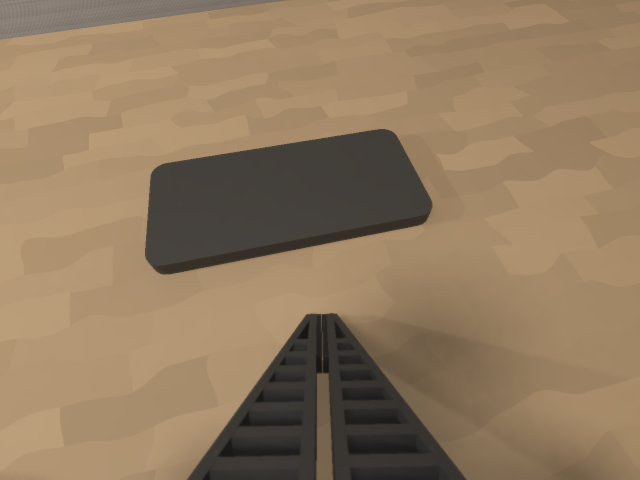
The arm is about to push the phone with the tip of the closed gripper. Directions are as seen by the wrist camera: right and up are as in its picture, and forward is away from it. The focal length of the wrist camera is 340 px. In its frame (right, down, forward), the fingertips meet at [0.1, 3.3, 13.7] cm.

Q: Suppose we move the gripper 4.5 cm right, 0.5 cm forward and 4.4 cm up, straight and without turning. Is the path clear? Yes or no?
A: Yes
